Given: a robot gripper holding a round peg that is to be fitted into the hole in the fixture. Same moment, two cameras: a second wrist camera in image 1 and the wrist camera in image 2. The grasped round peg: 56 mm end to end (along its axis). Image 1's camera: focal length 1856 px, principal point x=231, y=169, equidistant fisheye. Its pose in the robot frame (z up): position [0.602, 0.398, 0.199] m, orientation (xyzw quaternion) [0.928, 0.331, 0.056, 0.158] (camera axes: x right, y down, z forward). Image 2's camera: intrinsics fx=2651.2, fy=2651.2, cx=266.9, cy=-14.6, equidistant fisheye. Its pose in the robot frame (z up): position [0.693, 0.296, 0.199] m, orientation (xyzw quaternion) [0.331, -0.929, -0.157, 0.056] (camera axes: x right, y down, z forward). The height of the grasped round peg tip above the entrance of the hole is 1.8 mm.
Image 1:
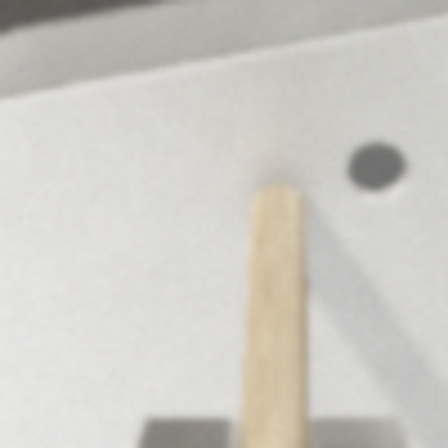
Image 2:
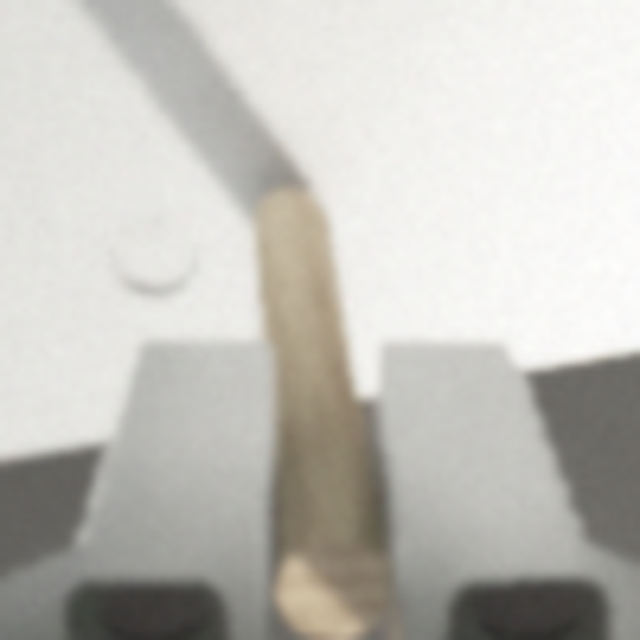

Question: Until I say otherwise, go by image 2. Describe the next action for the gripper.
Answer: Tilt the round peg's back end 6° away from the camera, pivoting on its tip. Move the round peg 9.4 mm left and 3.7 mm away from the camera. Then slide it straight in.
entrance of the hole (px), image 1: x=377, y=170
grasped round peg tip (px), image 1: x=278, y=210
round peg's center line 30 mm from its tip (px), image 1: x=275, y=376
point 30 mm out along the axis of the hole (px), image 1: x=404, y=294
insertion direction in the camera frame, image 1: [0.00, -0.33, 0.94]
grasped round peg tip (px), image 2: x=291, y=225
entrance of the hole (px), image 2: x=154, y=259
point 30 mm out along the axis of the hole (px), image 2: x=135, y=472
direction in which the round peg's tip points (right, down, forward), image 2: [-0.03, -0.23, 0.97]
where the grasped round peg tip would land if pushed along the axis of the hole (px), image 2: x=291, y=215
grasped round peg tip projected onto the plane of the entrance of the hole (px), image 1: x=277, y=204
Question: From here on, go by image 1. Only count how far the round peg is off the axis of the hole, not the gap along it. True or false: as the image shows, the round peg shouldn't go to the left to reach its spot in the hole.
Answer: True
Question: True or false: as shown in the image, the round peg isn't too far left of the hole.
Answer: False
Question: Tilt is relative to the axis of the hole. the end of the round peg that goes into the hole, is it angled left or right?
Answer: right
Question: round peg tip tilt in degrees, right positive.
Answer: 3
